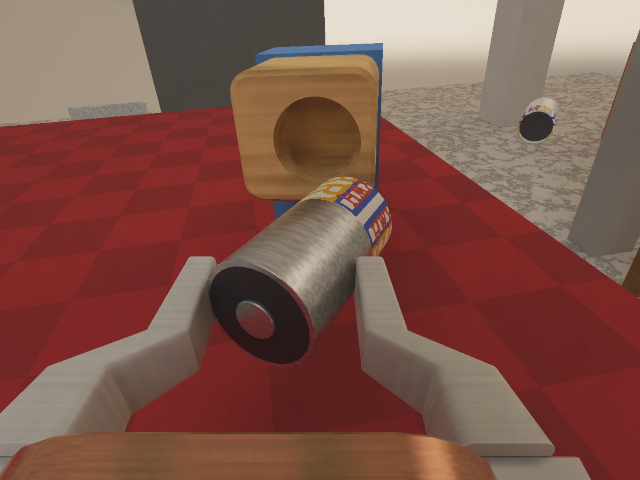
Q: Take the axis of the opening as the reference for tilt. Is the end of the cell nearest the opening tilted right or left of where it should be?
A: right
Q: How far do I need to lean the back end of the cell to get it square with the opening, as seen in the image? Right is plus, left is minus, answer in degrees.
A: 18°
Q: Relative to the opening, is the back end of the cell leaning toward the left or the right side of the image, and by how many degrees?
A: Toward the left side, 18 degrees
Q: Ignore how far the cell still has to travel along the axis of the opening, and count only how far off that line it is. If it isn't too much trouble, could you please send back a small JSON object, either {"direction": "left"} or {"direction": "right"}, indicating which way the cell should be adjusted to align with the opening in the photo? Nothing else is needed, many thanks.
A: {"direction": "left"}
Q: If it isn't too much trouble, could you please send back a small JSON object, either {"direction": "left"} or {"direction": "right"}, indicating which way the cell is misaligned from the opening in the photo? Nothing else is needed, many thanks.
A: {"direction": "right"}
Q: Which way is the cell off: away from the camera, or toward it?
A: away
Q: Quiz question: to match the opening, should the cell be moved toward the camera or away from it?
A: Toward it
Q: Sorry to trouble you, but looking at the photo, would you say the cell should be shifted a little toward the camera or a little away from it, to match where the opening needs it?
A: toward
